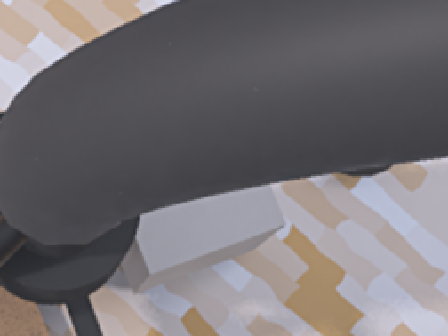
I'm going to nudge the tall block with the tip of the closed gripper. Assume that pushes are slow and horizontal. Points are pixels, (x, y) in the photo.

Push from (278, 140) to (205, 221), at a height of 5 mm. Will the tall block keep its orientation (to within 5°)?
Yes
